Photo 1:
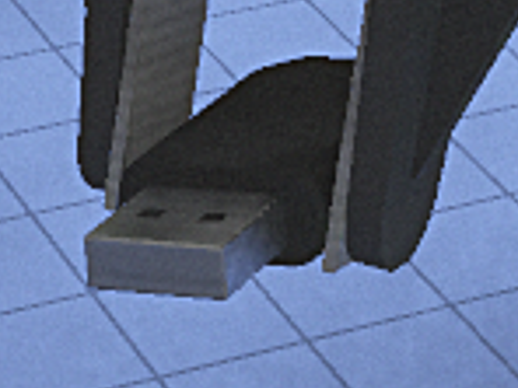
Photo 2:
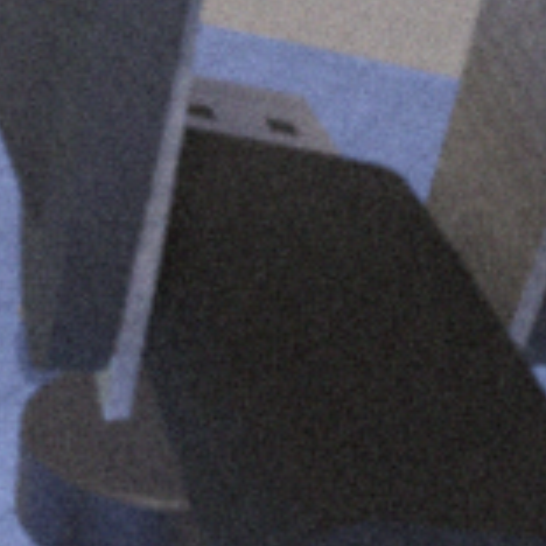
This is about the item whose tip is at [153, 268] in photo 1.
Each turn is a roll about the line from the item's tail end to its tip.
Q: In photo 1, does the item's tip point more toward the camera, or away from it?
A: toward
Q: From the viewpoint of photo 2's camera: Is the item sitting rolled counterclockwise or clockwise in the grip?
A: clockwise
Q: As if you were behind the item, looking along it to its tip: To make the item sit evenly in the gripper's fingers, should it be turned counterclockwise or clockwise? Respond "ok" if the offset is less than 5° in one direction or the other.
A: counterclockwise
